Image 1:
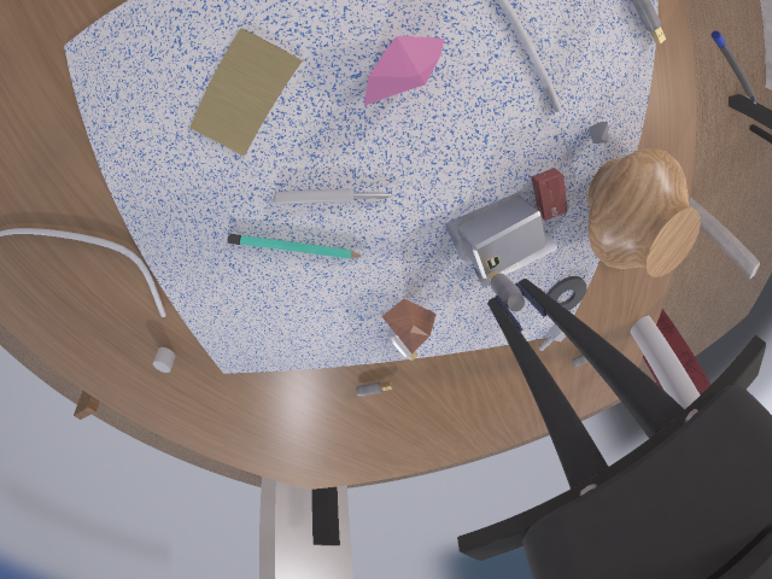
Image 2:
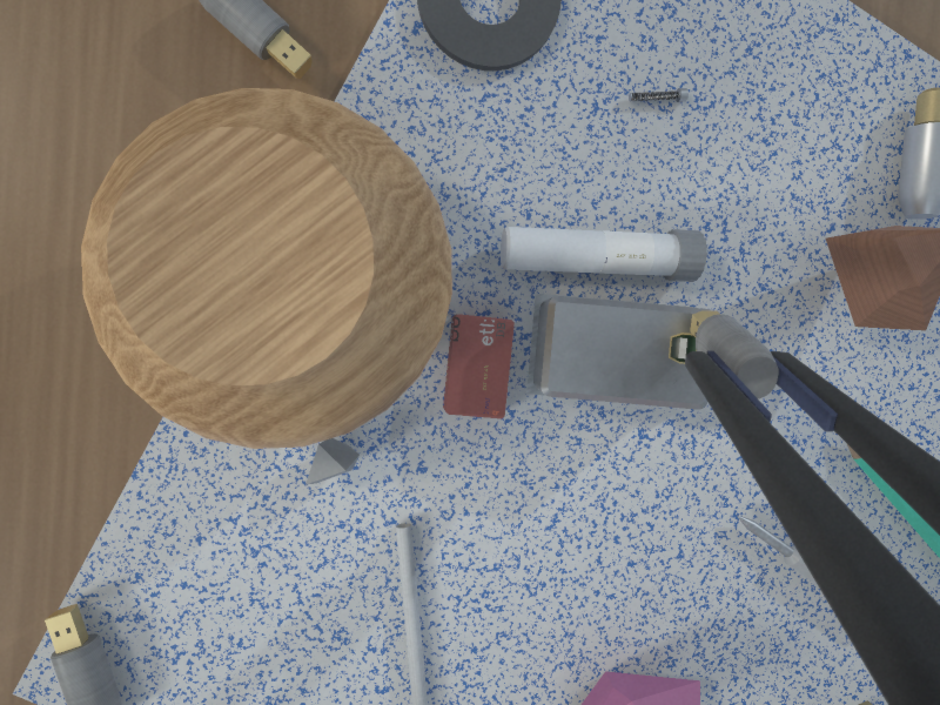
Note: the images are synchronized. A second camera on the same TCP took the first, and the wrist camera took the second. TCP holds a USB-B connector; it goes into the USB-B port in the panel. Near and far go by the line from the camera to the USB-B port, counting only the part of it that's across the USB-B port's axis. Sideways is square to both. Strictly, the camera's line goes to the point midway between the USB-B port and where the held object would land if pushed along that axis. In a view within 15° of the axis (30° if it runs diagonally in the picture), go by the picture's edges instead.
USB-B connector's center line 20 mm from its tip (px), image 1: [503, 288]
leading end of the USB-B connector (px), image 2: [702, 322]
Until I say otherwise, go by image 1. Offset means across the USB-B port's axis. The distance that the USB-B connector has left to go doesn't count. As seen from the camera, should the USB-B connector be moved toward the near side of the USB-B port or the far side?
near
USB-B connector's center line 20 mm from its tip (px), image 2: [726, 347]
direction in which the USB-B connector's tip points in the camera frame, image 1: [0.00, -0.38, 0.92]
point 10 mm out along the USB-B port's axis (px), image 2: [694, 349]
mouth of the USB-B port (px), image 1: [493, 262]
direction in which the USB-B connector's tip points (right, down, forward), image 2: [0.00, -0.38, 0.92]
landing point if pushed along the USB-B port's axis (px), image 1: [491, 273]
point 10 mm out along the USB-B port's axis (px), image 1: [500, 271]
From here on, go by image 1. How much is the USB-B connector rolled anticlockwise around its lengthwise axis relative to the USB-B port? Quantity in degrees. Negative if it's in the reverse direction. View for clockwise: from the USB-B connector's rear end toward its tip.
4.9
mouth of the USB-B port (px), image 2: [683, 348]
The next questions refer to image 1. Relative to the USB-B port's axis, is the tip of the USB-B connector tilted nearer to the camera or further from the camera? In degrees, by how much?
20.6° further
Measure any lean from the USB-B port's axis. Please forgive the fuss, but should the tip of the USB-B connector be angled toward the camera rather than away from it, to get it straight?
Yes
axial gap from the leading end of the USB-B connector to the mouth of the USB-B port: 3.6 mm
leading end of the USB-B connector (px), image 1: [493, 276]
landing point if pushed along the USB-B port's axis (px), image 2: [698, 322]
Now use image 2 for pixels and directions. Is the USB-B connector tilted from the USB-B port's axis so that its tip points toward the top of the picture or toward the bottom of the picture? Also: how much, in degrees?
20.8° up
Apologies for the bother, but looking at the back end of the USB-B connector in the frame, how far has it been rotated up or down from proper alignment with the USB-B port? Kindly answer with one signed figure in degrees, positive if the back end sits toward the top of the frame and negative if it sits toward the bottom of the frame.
-20.8°
